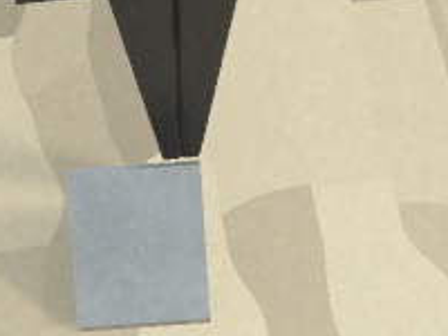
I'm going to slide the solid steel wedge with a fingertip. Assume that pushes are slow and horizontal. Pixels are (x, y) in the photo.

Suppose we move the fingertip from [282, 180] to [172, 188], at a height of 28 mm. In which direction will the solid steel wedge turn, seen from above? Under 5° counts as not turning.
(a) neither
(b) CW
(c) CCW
c

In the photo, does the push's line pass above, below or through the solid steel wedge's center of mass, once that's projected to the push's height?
Above it

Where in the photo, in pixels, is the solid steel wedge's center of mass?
[138, 243]

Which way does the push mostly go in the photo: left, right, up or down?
left
